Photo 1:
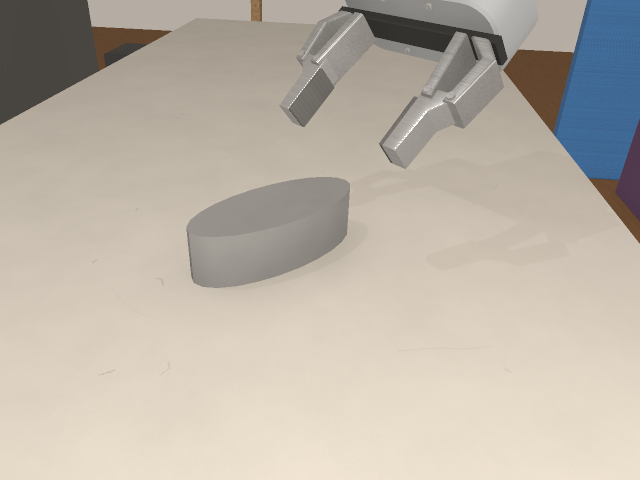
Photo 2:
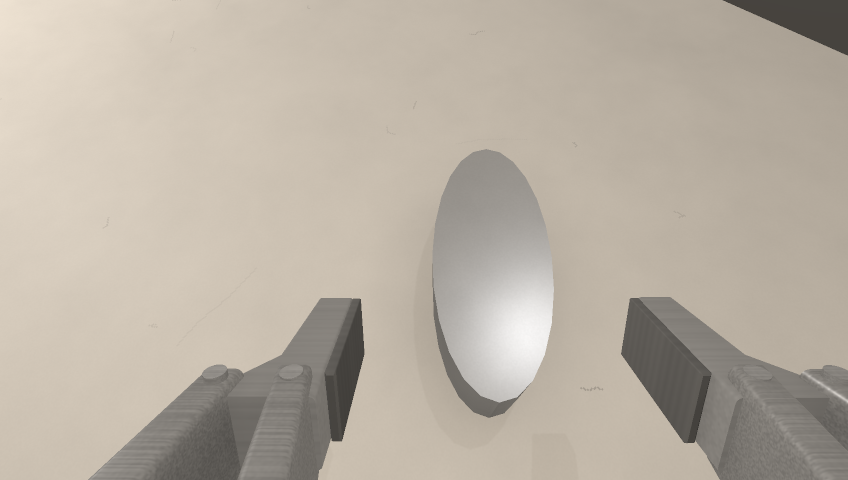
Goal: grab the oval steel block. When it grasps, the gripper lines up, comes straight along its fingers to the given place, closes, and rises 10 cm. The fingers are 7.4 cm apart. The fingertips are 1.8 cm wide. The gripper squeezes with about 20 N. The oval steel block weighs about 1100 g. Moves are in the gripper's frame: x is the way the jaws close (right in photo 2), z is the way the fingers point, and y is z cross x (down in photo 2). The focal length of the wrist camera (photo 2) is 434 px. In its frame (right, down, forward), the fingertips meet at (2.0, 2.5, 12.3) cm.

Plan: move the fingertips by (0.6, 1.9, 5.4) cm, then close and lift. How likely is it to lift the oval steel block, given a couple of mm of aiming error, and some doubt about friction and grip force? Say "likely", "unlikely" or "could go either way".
likely

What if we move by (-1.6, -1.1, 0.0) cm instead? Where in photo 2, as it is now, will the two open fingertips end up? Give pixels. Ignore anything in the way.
(302, 292) and (570, 291)

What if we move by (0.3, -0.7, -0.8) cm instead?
(368, 317) and (652, 316)

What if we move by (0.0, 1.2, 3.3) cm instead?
(378, 307) and (581, 307)

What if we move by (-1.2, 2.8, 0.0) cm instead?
(329, 405) and (571, 406)

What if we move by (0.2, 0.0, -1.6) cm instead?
(360, 358) and (658, 359)
